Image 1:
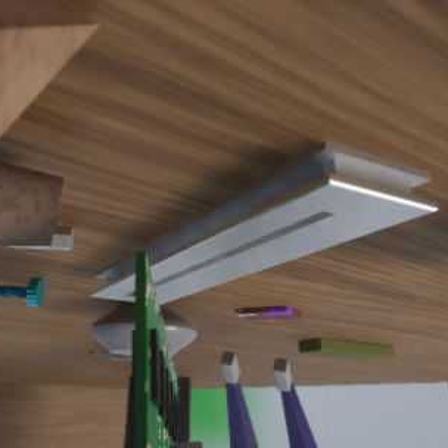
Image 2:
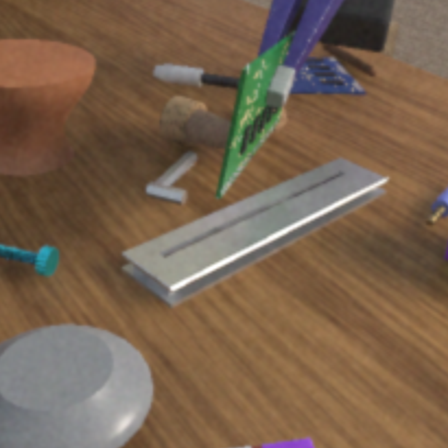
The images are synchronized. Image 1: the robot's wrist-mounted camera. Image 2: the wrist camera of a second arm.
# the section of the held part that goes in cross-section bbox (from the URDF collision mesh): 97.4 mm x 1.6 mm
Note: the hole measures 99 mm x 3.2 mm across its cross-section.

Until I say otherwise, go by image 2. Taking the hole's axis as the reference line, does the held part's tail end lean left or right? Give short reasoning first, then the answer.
Leading end at (252, 153)
30 mm back along its center line: (269, 77)
If it were straight, that would be at (259, 78)
The difference has a component of 10.2 px right
At about 2.78 px/mm, that's 10.2 / 2.78 = 3.7 mm
Its tail end leans asin(3.7 / 30) = 7° that way, so its leading end points left
Answer: Right
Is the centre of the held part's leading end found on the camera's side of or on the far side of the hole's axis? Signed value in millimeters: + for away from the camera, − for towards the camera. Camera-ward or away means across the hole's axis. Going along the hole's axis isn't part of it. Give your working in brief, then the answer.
Image 2: leading end at (252, 153), hole at (263, 208)
Image 1: leading end at (162, 334), hole at (200, 265)
Let g be the gap along the axis, d the offset away from image 2's camera, and s the offset to the right in image 2
s ≈ -6.1 mm
In image 2 it looks 20.2 mm out along the axis: 0.87 g + 0.5 d + 0.01 s = 20.2
In image 1 it looks 14.9 mm out along the axis: 0.97 g - 0.23 d - 0.05 s = 14.9
Solving: g = 17.5 mm, d = 10.2 mm
Answer: 10.2
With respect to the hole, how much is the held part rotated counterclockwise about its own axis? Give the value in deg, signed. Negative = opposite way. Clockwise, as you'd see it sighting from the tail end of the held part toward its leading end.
30
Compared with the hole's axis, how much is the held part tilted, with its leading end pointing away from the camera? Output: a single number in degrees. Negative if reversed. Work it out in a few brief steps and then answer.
If it were straight, the held part would be seen about 65° from end-on
It's seen about 70° from end-on
Its tail end leans 70 - 65 = 5° away from the camera, so its leading end points towards the camera
Answer: -5
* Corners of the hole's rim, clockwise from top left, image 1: (124, 295), (318, 212), (331, 215), (133, 296)
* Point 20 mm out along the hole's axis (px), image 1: (198, 352)
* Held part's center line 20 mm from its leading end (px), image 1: (165, 439)
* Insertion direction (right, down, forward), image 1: [0.02, -0.85, 0.52]
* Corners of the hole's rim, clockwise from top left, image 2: (160, 252), (337, 171), (343, 174), (167, 256)
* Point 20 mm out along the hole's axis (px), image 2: (268, 161)
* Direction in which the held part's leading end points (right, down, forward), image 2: [-0.20, 0.90, 0.38]
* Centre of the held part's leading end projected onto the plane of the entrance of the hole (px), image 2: (248, 193)
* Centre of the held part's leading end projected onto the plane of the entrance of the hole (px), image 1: (167, 256)
